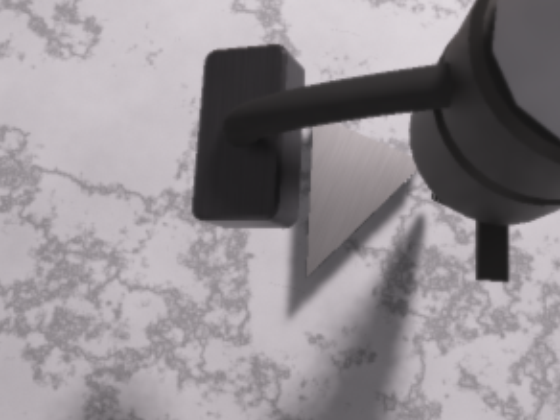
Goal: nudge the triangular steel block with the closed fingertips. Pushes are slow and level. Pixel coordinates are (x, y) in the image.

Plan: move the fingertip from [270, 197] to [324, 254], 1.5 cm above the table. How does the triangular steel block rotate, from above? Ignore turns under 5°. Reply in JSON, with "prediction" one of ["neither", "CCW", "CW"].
{"prediction": "CCW"}
